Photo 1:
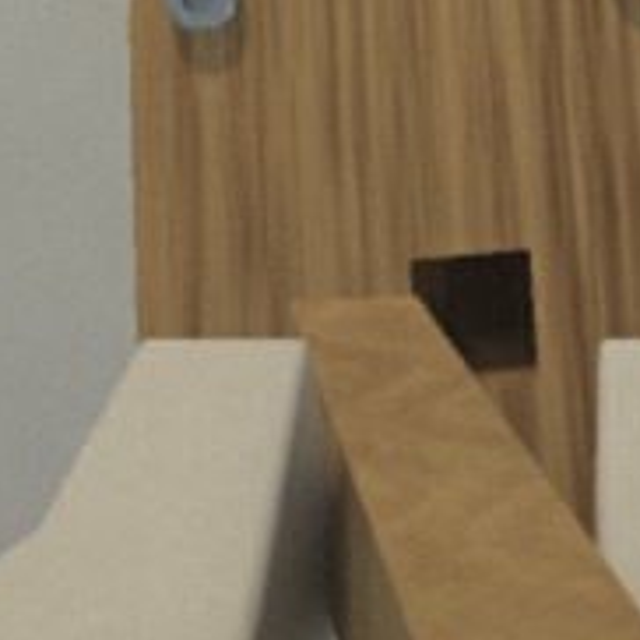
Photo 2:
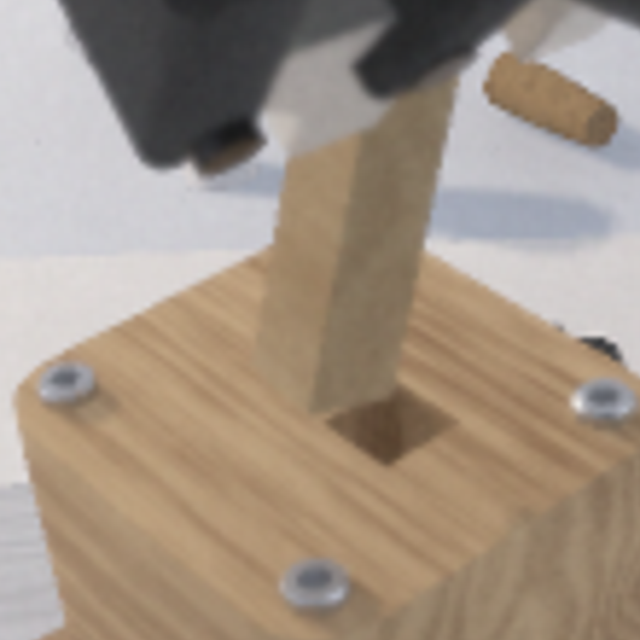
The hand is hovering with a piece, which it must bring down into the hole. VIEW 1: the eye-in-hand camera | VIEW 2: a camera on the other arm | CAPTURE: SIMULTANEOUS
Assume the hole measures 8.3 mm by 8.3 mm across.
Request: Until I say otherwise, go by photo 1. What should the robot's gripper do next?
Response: Swing the piece's rear end 15° to the left and 3° toward the top of the picture, pivoting on its tip. Turn it 5° anticlockwise, as seen from its rear end. Move the piece 7.0 mm to the right and 1.5 mm toward the top of the picture. Then guide it straight in.
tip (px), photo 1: (350,366)
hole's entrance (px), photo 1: (474,318)
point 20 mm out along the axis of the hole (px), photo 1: (442,376)
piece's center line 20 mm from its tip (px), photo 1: (392,457)
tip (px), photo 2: (321,380)
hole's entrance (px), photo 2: (390,422)
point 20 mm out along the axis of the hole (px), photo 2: (372,221)
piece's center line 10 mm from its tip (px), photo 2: (342,270)
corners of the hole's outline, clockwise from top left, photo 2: (321,422), (396,379), (461,421), (385,467)
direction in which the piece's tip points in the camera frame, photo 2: [-0.20, 0.88, 0.44]
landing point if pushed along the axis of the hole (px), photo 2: (331,465)
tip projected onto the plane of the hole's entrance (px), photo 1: (371,341)
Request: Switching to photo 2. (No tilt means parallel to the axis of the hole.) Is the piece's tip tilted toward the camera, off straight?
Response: Yes.
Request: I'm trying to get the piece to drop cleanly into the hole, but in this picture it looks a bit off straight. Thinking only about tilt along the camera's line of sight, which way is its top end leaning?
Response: Away from the camera
